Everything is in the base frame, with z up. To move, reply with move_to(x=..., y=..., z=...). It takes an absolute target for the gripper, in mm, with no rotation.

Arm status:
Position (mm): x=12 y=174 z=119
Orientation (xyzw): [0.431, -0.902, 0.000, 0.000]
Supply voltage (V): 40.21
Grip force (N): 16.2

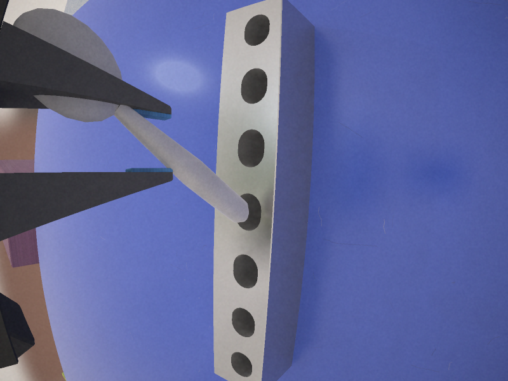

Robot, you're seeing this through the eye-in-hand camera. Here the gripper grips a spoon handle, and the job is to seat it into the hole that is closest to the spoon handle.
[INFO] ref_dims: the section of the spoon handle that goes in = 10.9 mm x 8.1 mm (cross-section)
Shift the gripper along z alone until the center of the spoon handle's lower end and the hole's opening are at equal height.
move_to(x=12, y=174, z=109)

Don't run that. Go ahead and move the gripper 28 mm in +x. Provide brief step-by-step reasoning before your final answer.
Now at x=12 y=174 z=119
Move by x=28 y=0 z=0
x: 12 + 28 = 40
y: 174 + 0 = 174
z: 119 + 0 = 119
So: move_to(x=40, y=174, z=119)
